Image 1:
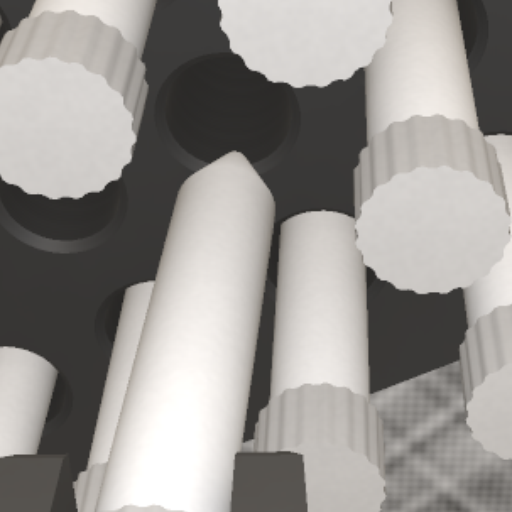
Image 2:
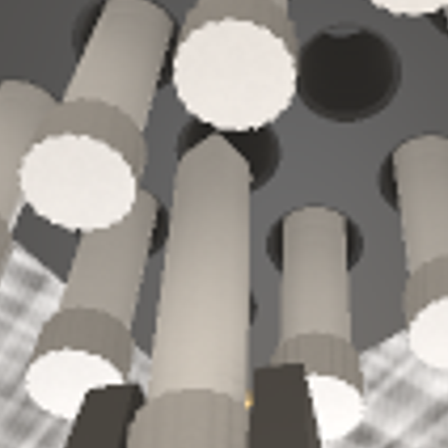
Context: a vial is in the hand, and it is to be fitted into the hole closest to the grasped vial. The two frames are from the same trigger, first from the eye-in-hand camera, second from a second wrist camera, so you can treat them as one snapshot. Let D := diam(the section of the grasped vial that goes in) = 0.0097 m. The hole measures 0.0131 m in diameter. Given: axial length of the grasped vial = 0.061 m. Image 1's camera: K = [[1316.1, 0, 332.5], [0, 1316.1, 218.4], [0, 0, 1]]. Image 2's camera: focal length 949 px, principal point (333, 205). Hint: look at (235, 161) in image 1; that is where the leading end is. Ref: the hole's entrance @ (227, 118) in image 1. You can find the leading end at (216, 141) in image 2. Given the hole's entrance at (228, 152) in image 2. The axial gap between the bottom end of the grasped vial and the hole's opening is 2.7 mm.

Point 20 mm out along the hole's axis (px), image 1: (212, 229)
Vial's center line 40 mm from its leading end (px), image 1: (180, 430)
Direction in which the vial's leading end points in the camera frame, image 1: [0.04, -0.56, 0.83]
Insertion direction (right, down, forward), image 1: [0.00, -0.56, 0.83]
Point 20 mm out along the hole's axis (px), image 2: (217, 233)
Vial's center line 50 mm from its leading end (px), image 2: (196, 405)
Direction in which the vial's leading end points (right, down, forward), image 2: [-0.06, -0.57, 0.82]
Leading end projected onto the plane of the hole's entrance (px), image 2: (217, 131)
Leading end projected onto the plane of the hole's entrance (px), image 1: (236, 147)
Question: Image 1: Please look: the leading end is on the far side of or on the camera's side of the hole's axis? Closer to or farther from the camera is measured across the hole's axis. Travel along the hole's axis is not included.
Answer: Far side
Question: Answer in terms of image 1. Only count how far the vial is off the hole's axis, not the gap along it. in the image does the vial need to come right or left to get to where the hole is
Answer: left
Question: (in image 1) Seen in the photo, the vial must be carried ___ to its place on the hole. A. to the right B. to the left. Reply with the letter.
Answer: B
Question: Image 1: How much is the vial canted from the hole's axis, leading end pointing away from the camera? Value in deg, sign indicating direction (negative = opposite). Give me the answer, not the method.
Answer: 0
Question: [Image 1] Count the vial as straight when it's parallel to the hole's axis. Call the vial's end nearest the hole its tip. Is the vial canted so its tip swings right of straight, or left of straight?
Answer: Right
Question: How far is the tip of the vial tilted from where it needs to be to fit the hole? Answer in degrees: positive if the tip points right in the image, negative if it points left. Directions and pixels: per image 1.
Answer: +2°
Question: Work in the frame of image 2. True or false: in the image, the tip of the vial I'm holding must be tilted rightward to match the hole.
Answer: True
